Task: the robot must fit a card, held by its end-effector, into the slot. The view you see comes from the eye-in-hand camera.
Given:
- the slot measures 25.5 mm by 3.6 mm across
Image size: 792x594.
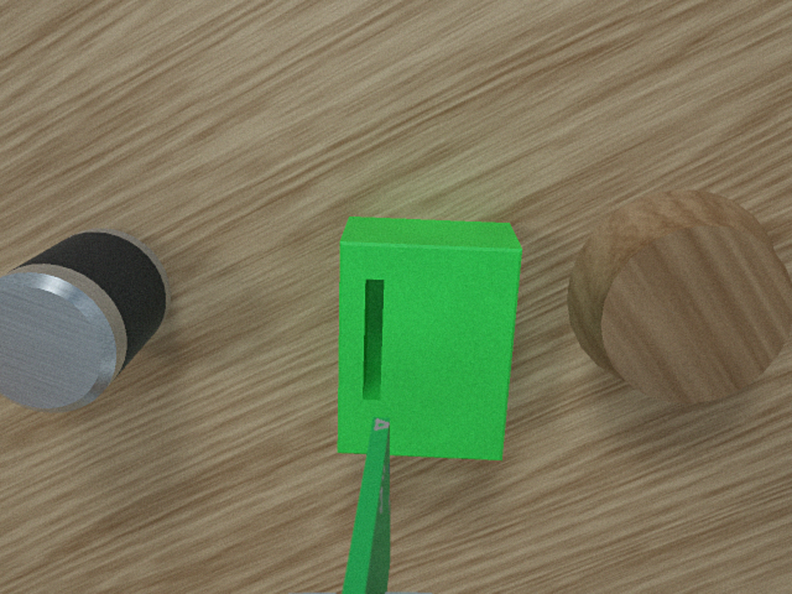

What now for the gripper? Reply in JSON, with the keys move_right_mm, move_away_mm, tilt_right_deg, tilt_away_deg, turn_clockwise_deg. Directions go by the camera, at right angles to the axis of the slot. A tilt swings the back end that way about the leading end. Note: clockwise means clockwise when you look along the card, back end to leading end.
{"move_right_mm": -4.1, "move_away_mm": 0.3, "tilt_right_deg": 2, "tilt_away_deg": -7, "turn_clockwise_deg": 2}
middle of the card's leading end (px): (382, 492)
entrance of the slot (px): (373, 341)
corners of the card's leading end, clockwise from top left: (373, 416), (390, 416), (390, 561), (375, 560)
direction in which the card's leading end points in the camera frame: [0.08, -0.44, 0.89]
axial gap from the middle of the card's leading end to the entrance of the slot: 52.6 mm
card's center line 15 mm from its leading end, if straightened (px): (376, 566)
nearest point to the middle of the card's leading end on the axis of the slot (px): (351, 491)
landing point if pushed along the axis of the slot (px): (393, 342)
